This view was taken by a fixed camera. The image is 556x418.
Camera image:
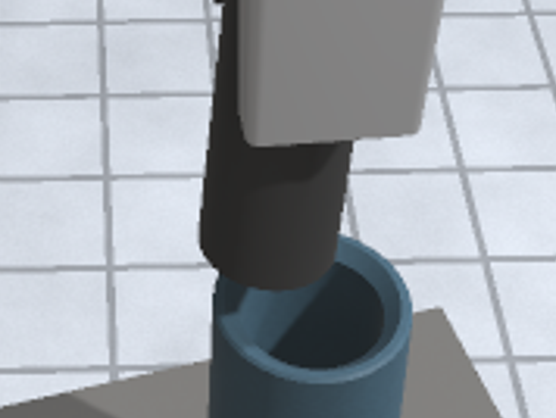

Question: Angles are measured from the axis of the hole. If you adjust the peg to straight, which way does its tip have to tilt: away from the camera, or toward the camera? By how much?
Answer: Away from the camera, 3.8 degrees
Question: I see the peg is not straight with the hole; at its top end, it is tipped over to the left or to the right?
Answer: It is tipped to the right.
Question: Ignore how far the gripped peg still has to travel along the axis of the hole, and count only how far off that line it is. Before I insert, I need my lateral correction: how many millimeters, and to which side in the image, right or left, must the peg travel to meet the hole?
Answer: 5 mm, right
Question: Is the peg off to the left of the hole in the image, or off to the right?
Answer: It's off to the left.
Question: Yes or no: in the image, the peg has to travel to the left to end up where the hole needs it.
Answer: No
